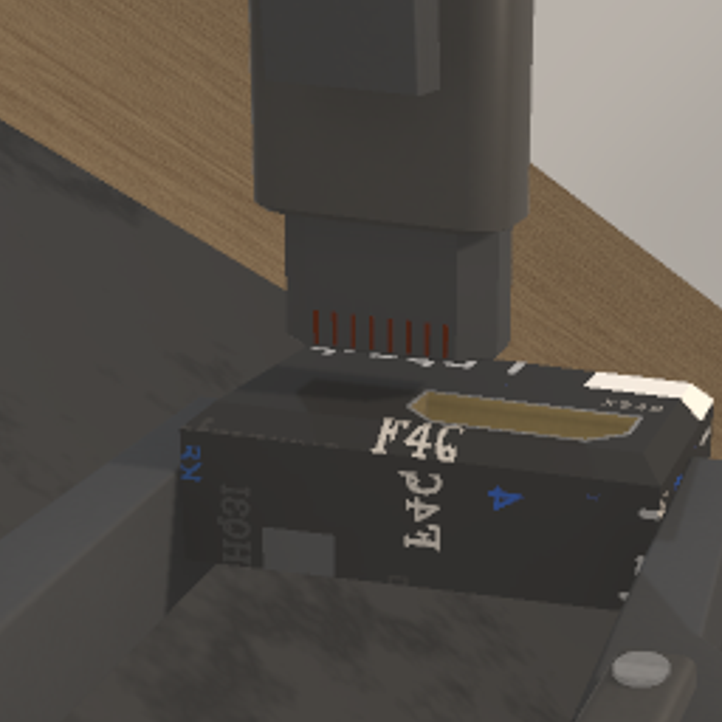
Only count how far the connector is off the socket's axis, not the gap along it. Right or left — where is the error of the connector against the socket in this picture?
Left
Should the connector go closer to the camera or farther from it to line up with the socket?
Closer
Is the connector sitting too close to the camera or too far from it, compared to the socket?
Too far
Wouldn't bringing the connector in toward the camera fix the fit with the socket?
Yes
